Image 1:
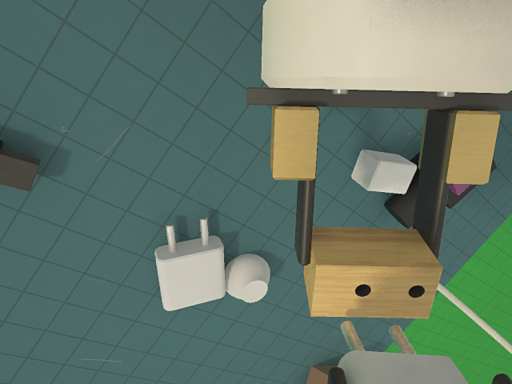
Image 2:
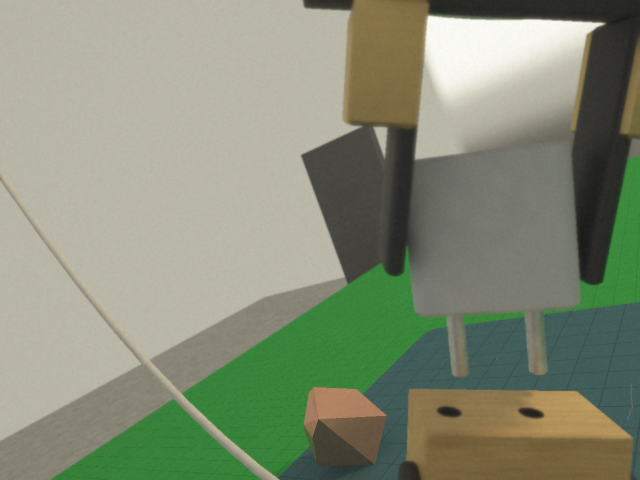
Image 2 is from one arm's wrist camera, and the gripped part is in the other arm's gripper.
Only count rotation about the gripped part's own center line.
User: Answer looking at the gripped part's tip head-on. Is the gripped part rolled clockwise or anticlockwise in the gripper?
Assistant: anticlockwise

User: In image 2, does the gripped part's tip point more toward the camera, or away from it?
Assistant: away

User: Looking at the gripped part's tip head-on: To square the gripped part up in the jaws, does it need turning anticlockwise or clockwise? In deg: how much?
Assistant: 12 deg clockwise

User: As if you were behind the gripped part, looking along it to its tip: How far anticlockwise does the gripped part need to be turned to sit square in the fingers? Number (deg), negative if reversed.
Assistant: 12

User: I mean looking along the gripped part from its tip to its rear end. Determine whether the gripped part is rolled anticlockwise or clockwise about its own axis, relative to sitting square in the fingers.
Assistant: anticlockwise
